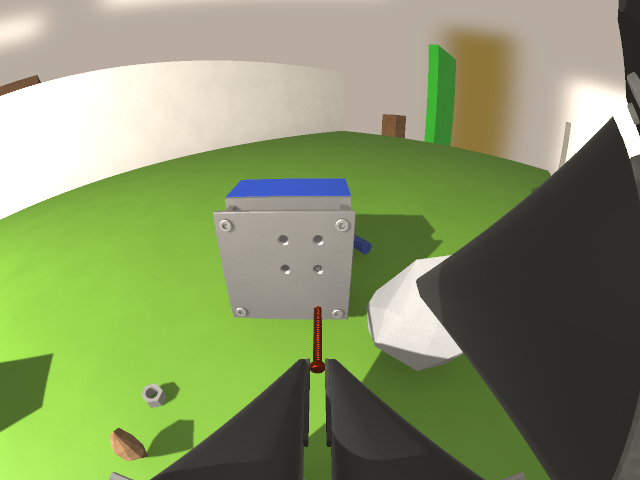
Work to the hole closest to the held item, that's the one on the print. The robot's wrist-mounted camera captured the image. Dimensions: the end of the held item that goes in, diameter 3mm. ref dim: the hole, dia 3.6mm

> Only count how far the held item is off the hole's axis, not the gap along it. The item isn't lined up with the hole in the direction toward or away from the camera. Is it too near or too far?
Too far
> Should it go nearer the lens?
Yes
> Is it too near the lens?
No
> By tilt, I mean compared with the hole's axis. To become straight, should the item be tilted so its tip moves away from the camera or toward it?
It should be tilted so its tip moves away from the camera.
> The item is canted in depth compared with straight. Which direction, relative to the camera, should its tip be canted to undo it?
Away from the camera
